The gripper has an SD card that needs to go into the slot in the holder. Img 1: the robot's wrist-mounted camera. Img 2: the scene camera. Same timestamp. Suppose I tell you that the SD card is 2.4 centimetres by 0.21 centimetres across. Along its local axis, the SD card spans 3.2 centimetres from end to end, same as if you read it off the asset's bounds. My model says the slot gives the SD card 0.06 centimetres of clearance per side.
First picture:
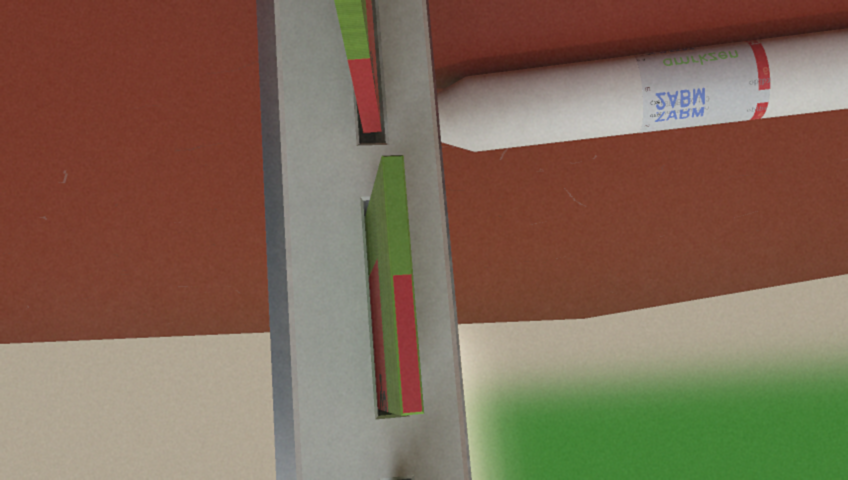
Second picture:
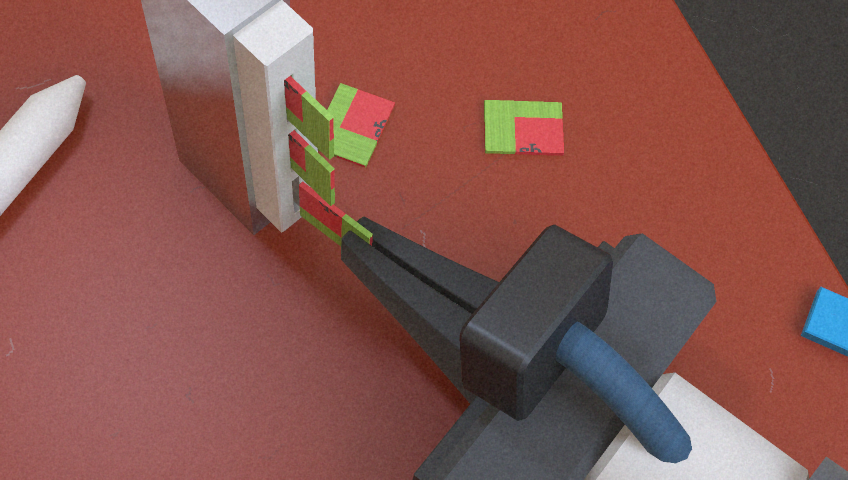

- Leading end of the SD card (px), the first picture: (365, 39)
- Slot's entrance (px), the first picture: (365, 46)
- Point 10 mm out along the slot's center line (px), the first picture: (371, 6)
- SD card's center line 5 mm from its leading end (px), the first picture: (362, 19)
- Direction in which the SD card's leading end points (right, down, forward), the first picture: [-0.01, 0.22, 0.98]
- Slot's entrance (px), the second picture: (297, 195)
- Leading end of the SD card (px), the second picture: (300, 198)
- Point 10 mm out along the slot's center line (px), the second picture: (315, 213)
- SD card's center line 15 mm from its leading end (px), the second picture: (333, 222)
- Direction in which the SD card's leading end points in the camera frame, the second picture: [-0.78, -0.59, 0.20]
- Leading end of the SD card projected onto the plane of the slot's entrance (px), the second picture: (297, 195)
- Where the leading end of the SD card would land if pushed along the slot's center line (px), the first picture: (365, 46)
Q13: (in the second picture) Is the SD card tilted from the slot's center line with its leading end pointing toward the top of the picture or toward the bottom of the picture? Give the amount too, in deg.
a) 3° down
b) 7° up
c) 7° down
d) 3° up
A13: c
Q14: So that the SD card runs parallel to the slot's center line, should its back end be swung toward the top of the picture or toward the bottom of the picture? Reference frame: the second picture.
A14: Down
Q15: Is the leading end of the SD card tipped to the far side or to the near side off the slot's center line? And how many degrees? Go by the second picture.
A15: 4° to the near side
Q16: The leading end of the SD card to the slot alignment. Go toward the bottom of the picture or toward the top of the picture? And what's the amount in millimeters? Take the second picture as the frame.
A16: 0.1 mm down
